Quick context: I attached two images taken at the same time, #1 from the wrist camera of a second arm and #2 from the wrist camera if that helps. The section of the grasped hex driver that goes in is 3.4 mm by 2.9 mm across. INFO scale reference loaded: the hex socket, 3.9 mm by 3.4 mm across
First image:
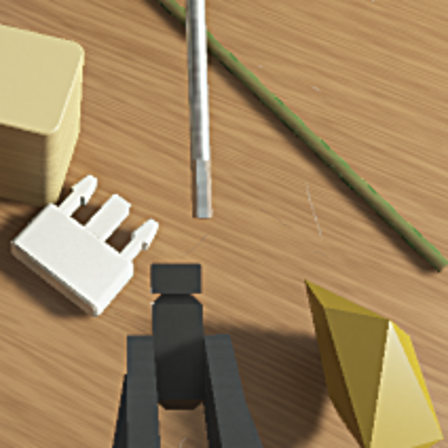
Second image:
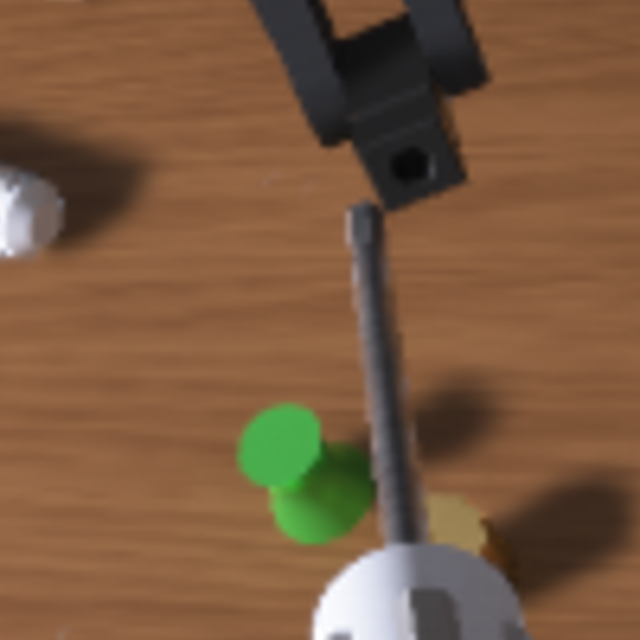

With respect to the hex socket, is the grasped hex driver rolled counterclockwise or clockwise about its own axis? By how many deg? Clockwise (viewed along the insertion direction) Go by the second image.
Can't tell exactly from this view: somewhere between 14° clockwise and 33° counterclockwise. A closer look or another angle would help.
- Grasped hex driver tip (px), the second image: (365, 215)
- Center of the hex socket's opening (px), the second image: (412, 167)
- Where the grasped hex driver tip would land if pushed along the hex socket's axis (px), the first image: (203, 262)
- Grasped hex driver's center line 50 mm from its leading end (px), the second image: (400, 485)
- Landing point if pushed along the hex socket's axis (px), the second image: (357, 174)
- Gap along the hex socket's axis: 7.5 mm
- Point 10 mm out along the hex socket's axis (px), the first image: (173, 205)
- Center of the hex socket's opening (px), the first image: (174, 263)
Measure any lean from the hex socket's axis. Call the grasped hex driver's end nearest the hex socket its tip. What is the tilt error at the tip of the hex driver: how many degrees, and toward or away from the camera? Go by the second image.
7° away from the camera
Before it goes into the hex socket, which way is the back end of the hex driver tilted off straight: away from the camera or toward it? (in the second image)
The back end is tilted 7° toward the camera.
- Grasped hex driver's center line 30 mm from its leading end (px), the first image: (196, 44)
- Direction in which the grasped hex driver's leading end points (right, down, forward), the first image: [0.03, 1.00, -0.05]
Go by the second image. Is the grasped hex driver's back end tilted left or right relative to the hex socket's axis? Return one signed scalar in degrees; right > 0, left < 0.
-1
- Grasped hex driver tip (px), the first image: (202, 218)
